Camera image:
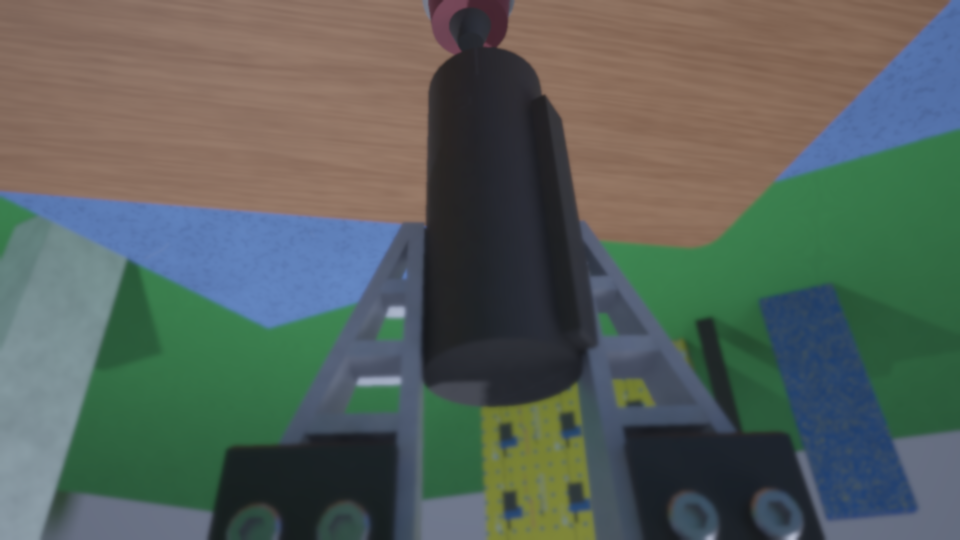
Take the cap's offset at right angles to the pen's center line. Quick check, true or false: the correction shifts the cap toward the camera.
True
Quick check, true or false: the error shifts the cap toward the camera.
False
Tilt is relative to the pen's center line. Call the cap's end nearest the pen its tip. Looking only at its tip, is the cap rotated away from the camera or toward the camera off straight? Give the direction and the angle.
Away from the camera, 5°
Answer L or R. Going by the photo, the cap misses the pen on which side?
R
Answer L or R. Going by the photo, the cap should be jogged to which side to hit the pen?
L
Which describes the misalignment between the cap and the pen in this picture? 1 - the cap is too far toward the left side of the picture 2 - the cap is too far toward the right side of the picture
2
